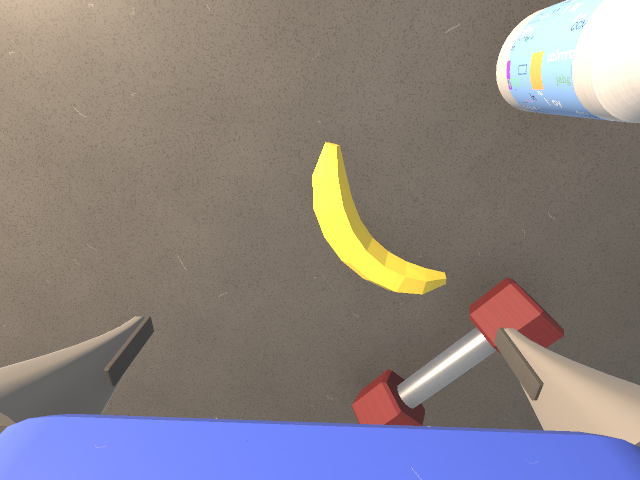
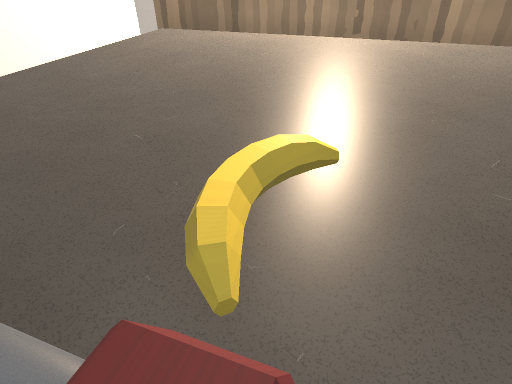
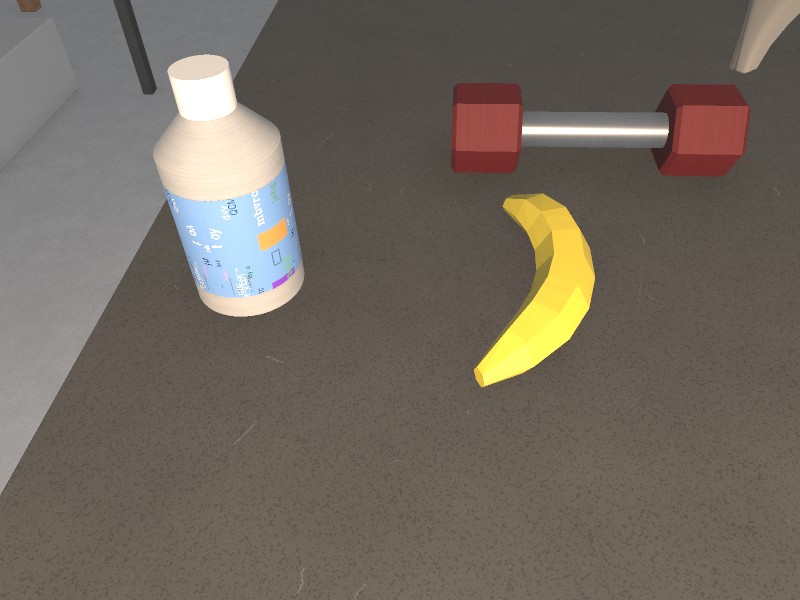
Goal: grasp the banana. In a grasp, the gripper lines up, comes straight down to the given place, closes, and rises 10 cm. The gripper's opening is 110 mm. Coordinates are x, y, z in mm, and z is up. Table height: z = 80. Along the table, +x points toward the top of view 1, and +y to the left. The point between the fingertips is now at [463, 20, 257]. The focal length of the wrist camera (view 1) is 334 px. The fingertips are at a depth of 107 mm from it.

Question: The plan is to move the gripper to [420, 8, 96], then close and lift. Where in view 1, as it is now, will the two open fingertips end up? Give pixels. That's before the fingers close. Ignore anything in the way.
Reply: [272, 240] and [407, 244]

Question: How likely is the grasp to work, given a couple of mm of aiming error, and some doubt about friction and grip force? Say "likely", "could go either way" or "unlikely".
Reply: unlikely
